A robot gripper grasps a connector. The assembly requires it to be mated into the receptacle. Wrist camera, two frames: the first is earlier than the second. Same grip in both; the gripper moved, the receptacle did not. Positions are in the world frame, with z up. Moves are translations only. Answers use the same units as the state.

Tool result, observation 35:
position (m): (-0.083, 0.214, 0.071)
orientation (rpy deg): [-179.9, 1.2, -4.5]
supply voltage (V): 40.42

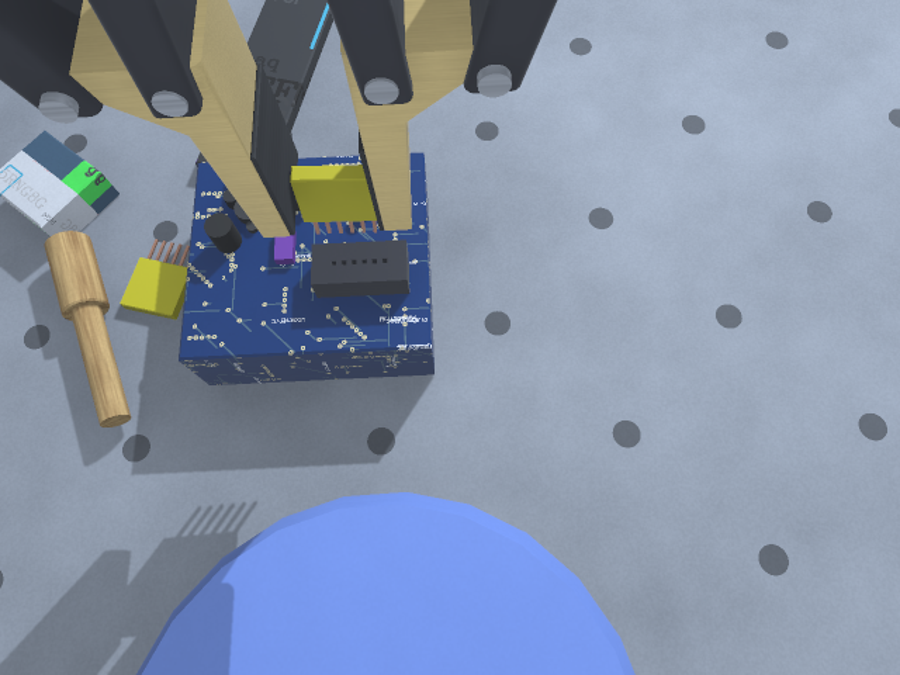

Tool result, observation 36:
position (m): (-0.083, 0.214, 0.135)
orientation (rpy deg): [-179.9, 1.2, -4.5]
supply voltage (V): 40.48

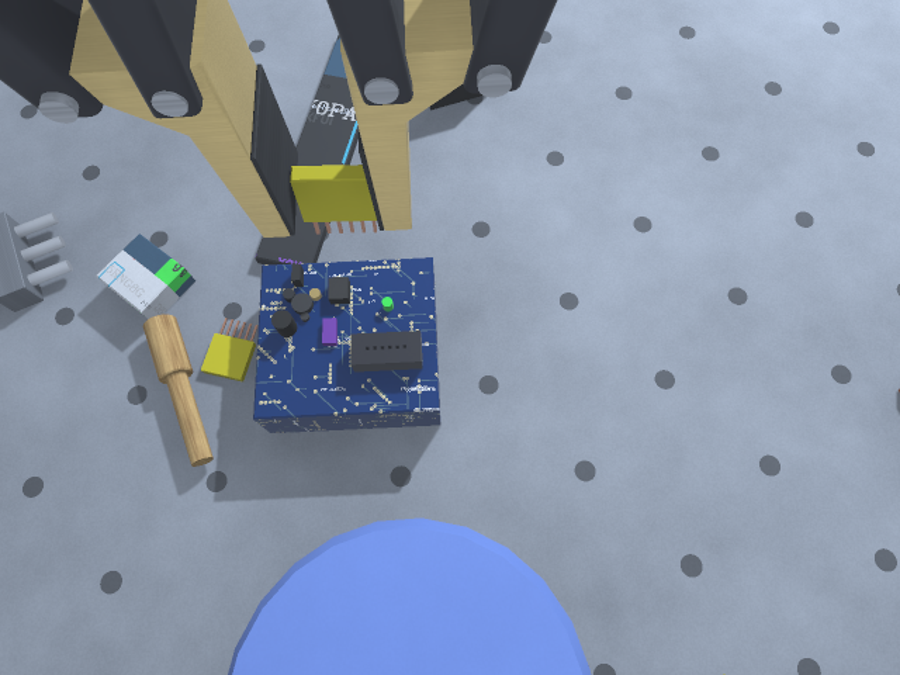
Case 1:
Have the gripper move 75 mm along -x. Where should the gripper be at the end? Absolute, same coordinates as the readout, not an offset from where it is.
(-0.158, 0.214, 0.135)
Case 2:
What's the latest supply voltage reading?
40.48 V
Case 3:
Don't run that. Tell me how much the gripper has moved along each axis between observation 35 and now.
(0.000, 0.000, 0.064)
